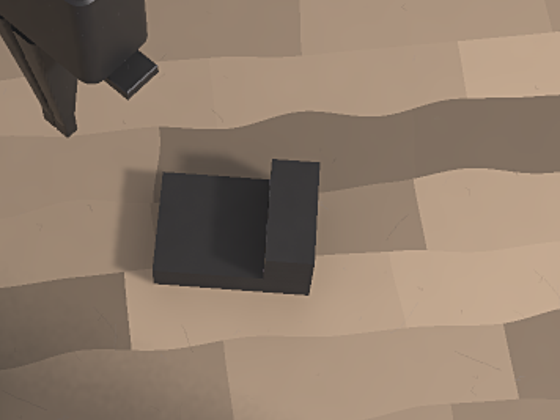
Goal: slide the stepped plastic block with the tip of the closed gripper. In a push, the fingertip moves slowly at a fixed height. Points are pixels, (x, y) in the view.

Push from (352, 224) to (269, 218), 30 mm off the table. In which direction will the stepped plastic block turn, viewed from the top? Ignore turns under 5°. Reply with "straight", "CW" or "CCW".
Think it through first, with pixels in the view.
In the view, it goes mostly left.
The center of mass is at (250, 229). Projected to the push's height, it's at (251, 216).
The push's line passes through the center of mass.
Pushing left, through the center of mass, slides it with almost no turn.
Answer: straight
